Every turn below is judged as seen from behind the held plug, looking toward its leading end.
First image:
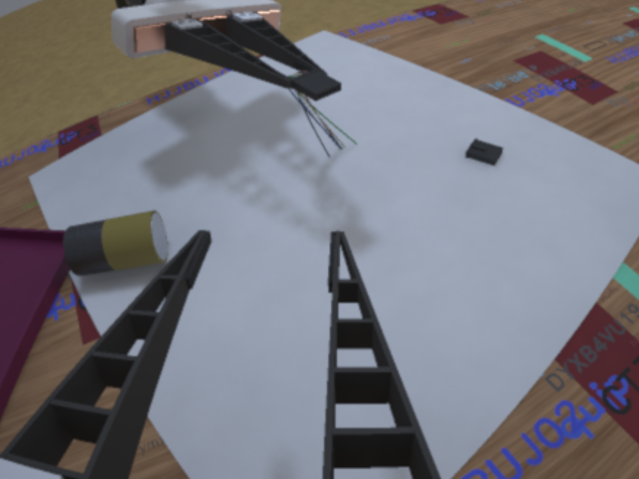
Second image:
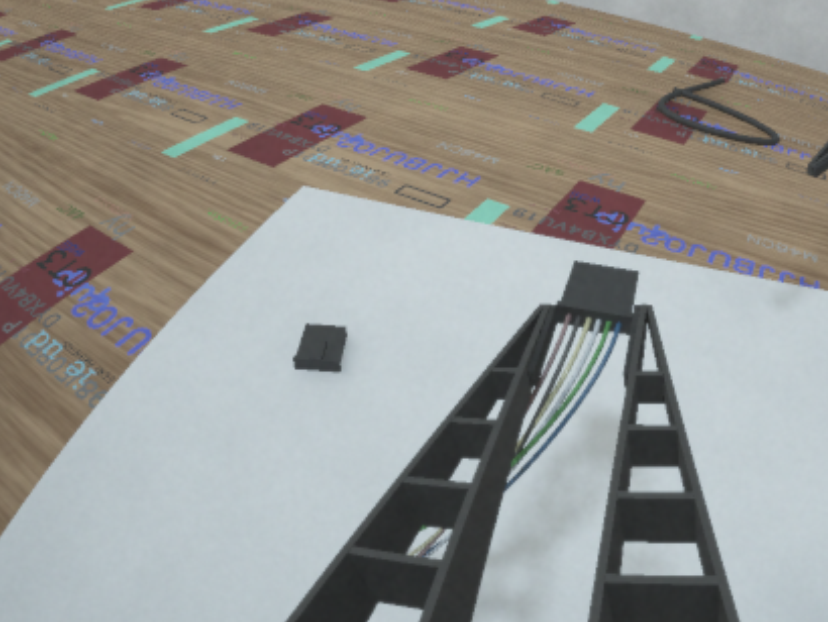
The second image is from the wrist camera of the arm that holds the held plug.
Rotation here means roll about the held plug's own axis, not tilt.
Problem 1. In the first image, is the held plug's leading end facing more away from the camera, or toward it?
Toward

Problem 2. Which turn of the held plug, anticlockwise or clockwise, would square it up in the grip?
Anticlockwise
